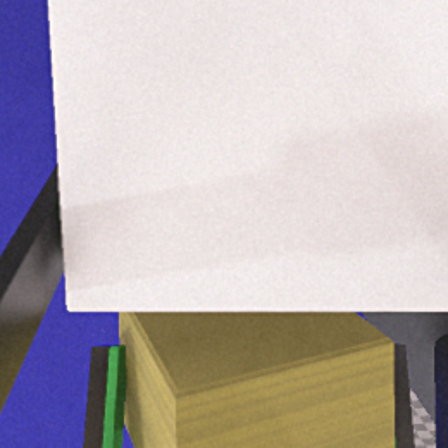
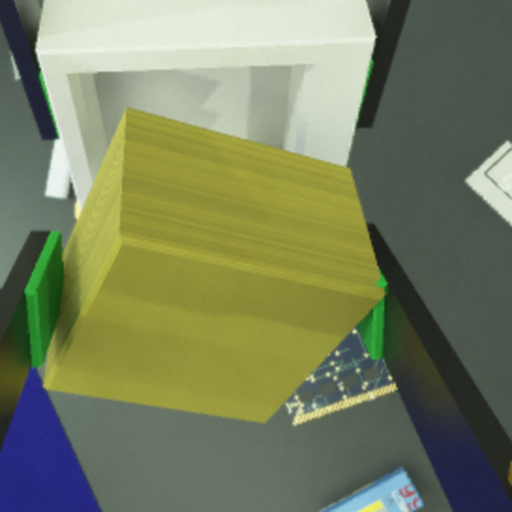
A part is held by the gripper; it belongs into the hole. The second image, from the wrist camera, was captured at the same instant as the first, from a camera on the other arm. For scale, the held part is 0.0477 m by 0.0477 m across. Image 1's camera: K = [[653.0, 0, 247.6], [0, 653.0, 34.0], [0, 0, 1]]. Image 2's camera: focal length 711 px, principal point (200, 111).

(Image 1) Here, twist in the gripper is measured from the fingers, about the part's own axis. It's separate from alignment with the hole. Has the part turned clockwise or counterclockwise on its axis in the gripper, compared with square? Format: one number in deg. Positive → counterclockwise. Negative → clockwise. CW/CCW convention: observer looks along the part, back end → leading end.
-22
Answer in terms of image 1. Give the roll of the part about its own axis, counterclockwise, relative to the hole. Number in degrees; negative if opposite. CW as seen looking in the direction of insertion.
-24
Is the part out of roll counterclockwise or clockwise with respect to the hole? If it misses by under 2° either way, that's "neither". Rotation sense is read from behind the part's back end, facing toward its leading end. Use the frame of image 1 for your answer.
clockwise
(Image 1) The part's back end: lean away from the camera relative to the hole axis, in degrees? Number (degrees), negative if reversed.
-9
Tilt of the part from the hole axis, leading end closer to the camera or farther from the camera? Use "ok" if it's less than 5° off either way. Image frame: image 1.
farther
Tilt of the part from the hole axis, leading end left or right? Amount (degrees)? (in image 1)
left, 1°
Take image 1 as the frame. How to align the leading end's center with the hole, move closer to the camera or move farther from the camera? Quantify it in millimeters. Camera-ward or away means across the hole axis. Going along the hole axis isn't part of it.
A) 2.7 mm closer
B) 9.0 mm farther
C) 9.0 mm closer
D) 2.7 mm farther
D
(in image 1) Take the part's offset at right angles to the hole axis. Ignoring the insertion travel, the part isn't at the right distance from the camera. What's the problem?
It's too close to the camera.
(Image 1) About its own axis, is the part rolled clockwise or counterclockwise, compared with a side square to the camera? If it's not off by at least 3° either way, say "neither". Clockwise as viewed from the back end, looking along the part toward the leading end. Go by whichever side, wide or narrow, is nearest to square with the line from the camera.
clockwise
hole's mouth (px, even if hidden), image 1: (244, 225)
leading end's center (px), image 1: (244, 313)
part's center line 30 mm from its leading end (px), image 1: (246, 440)
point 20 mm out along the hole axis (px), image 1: (244, 304)
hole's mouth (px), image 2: (195, 145)
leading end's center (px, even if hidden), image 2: (197, 212)
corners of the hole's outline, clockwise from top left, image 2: (77, 79), (306, 70), (289, 197), (105, 205)
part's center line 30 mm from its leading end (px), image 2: (204, 337)
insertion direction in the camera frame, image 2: [-0.03, -0.76, 0.65]
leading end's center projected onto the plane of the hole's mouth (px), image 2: (195, 138)
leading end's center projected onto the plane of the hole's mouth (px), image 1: (244, 230)
